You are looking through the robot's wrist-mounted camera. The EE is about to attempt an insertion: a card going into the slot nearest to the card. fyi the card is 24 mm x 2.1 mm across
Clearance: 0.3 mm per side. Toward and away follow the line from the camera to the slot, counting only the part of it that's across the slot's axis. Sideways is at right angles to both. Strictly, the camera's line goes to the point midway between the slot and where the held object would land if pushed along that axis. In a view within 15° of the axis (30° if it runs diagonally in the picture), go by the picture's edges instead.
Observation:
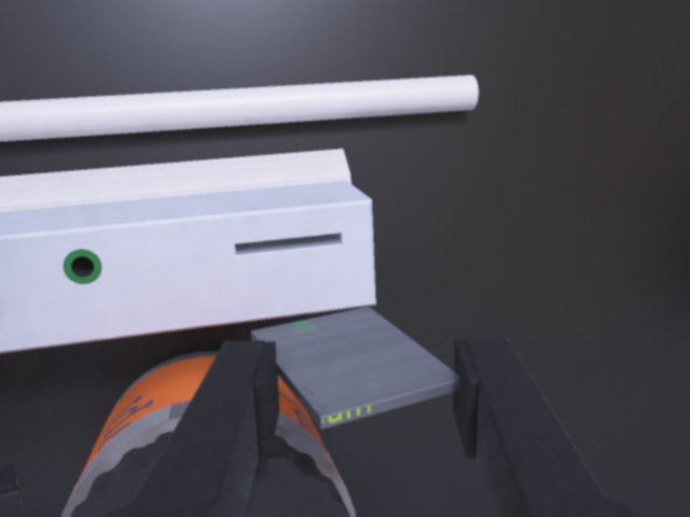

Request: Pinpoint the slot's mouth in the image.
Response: [289, 244]
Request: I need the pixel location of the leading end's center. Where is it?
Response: [312, 323]
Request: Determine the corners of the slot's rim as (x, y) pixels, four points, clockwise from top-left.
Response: [234, 244], [341, 233], [341, 244], [236, 255]
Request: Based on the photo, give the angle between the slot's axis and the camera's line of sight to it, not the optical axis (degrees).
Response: 17
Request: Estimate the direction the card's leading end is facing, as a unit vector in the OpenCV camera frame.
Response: [-0.42, -0.29, 0.86]
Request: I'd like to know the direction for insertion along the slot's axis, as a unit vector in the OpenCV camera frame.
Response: [-0.21, -0.28, 0.94]
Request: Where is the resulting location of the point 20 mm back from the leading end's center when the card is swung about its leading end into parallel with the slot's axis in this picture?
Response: [333, 368]
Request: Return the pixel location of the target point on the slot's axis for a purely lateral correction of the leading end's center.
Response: [312, 286]
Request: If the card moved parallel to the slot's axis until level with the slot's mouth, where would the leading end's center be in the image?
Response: [289, 274]
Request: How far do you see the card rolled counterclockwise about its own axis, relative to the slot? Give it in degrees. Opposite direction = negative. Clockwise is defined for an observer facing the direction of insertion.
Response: -1
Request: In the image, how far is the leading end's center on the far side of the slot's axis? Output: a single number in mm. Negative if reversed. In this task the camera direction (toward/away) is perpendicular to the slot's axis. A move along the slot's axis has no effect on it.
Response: 6.5
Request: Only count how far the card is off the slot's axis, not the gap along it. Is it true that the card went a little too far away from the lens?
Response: Yes
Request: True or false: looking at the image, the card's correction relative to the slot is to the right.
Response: True
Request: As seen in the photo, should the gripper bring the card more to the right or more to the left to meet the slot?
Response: It should bring it more to the right.
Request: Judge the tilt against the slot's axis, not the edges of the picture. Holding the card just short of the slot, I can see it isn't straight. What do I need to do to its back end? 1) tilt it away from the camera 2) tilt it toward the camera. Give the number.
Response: 2
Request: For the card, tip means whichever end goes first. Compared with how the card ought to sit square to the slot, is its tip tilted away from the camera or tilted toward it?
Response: Toward it
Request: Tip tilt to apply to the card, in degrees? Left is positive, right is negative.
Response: -11°
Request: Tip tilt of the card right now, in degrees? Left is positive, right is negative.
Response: +11°
